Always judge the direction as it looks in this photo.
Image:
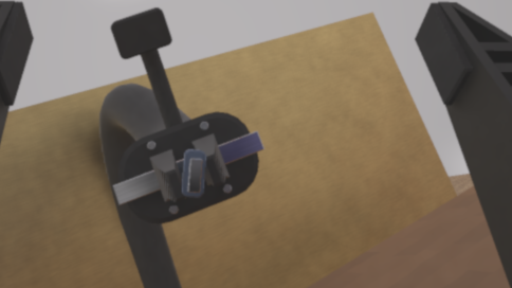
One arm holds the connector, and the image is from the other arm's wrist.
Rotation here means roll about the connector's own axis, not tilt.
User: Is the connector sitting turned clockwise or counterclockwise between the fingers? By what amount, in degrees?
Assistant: clockwise, 25°
